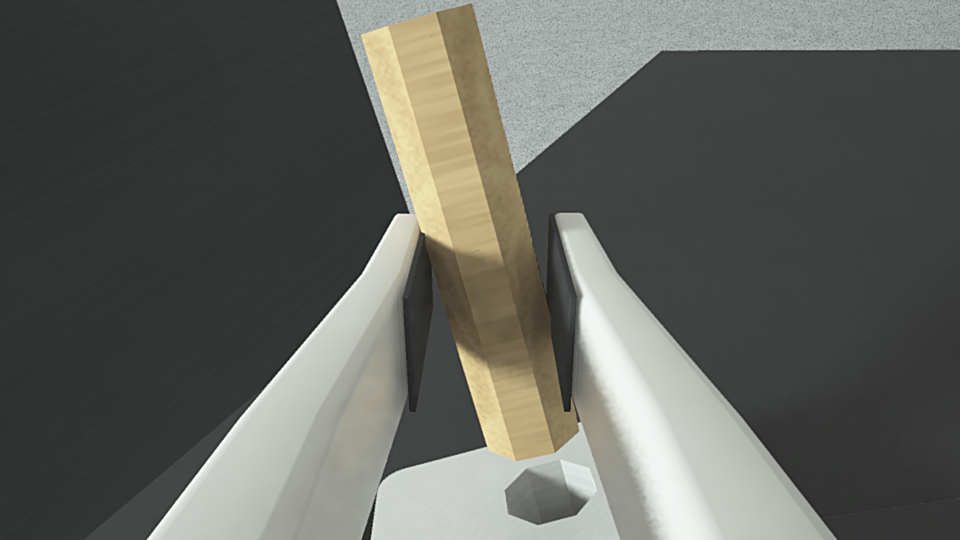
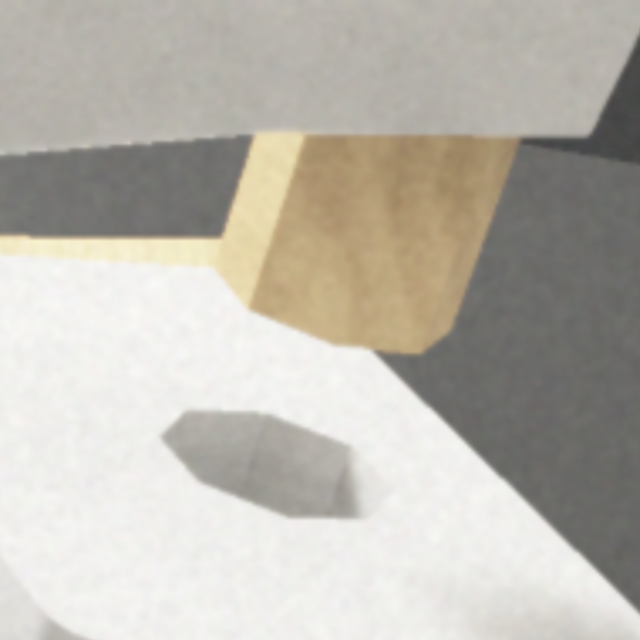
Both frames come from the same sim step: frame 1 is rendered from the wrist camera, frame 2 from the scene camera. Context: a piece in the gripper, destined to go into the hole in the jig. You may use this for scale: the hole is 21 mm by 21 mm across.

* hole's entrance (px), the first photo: (549, 490)
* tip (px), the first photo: (532, 430)
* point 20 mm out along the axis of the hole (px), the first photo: (529, 418)
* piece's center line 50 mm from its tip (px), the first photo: (475, 223)
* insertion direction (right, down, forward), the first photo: [0.26, 0.91, 0.32]
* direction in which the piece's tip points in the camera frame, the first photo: [0.26, 0.91, 0.32]
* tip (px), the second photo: (331, 299)
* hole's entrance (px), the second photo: (276, 463)
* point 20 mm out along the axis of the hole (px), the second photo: (342, 267)
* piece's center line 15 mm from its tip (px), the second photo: (384, 145)
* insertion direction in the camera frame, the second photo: [-0.20, 0.83, 0.53]
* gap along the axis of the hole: 17 mm
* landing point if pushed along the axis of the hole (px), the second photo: (276, 463)
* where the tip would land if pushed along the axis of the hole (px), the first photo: (549, 490)
